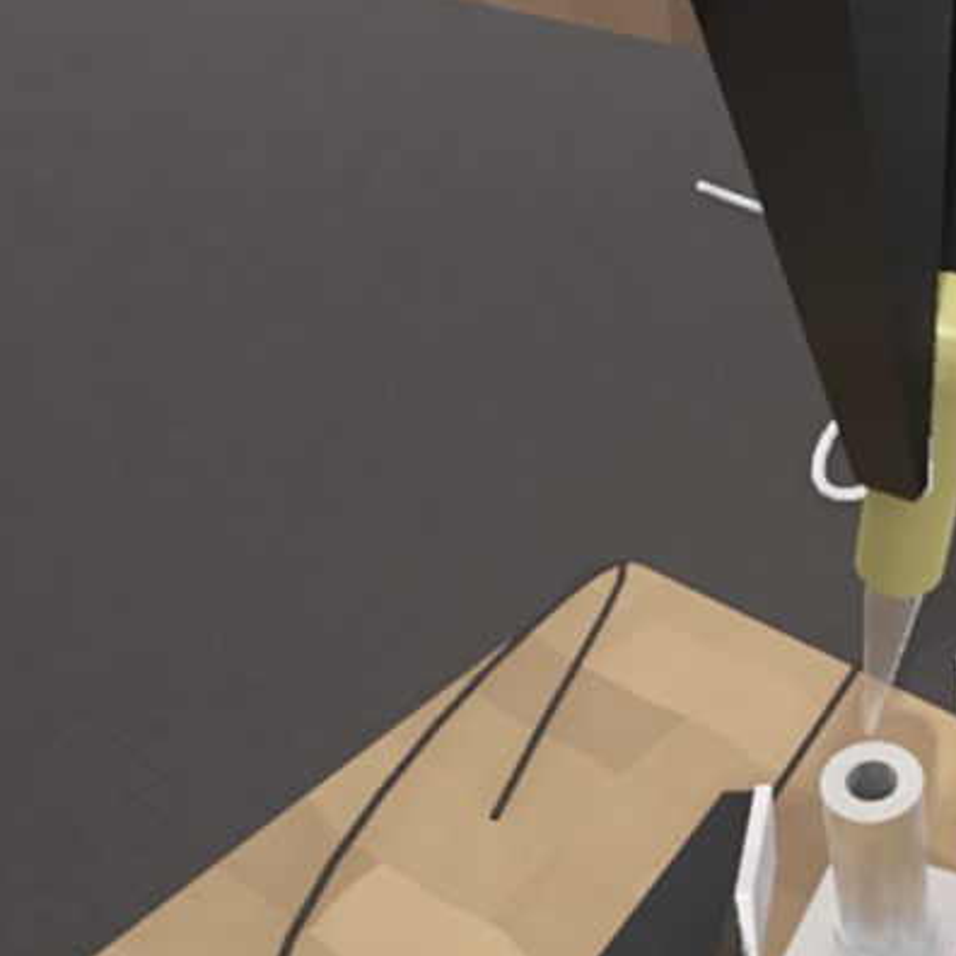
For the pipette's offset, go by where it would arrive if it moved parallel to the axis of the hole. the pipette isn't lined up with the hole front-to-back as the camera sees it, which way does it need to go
forward, toward the camera
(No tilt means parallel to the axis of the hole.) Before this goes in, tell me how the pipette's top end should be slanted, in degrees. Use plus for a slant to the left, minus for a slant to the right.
+9°
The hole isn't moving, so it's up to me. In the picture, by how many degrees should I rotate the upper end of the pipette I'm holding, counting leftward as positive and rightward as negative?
9°
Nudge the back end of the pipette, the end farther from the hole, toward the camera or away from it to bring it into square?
Away from it
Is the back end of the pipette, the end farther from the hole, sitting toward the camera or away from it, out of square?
Toward the camera
